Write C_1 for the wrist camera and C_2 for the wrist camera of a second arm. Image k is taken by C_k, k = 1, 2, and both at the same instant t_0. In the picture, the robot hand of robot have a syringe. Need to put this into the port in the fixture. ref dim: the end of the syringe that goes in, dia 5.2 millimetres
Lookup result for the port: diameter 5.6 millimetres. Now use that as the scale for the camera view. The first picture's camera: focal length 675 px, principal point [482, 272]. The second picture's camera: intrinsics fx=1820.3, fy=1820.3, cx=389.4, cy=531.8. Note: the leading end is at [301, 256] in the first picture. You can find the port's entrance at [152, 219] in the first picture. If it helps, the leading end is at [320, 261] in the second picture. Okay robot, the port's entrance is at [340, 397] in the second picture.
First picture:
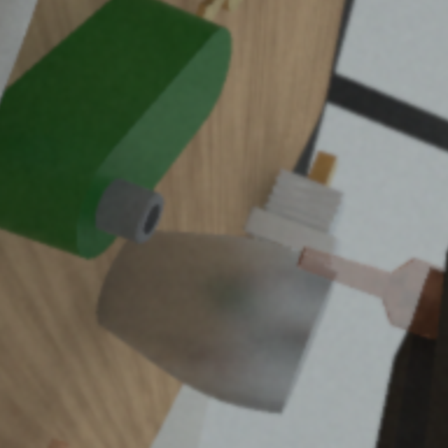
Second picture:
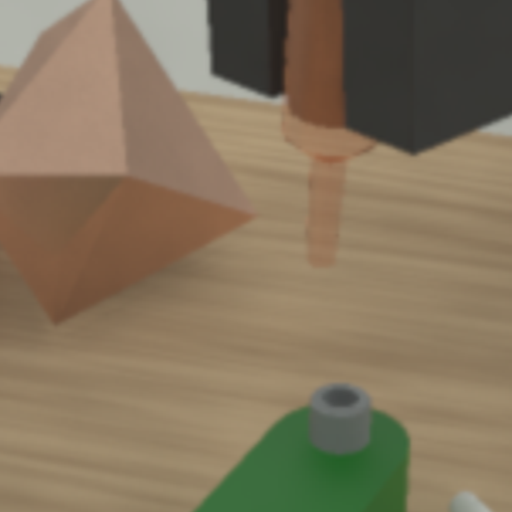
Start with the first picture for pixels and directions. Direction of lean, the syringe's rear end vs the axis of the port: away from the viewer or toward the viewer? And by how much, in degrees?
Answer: Toward, 3°

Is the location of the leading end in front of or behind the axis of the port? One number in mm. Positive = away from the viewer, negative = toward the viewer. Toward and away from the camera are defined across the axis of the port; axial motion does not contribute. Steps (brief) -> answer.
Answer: The first picture: leading end at [301, 256], port at [152, 219]
The second picture: leading end at [320, 261], port at [340, 397]
Let g be the gap along the axis, d the offset away from the first picture's camera, and s the offset downward in the first picture
s ≈ -2.9 mm
In the first picture it looks 25.0 mm out along the axis: 0.96 g + 0.29 d = 25.0
In the second picture it looks -3.4 mm across the axis (right is positive): -0.97 d - 0.23 s = -3.4
Solving: g = 24.8 mm, d = 4.2 mm
=> 4.2
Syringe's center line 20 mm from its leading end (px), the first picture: [405, 292]
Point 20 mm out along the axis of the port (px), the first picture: [266, 261]
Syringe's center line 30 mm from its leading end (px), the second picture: [336, 59]
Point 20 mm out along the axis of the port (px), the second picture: [343, 280]
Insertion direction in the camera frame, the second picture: [-0.04, 0.81, 0.59]
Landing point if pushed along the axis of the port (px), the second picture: [317, 410]
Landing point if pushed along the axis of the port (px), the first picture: [165, 206]

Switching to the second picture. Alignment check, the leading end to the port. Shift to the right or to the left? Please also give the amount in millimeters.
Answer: Right, 3.4 mm

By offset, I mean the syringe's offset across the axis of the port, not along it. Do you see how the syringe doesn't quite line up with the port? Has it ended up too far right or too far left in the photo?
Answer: It's ended up too far left.
